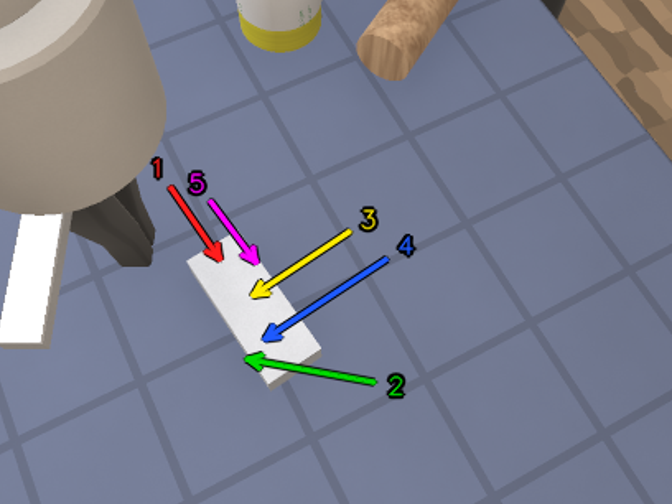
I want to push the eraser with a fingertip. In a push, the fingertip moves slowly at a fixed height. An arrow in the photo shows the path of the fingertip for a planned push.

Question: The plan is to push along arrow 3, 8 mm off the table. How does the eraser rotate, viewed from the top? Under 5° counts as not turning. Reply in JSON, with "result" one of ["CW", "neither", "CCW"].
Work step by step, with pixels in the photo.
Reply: The push goes from [349, 231] to [253, 295].
In the photo, it goes mostly left.
The center of mass is at [253, 308].
The push's line passes above the center of mass.
Pushing left, above the center of mass, turns it counterclockwise.
Answer: {"result": "CCW"}
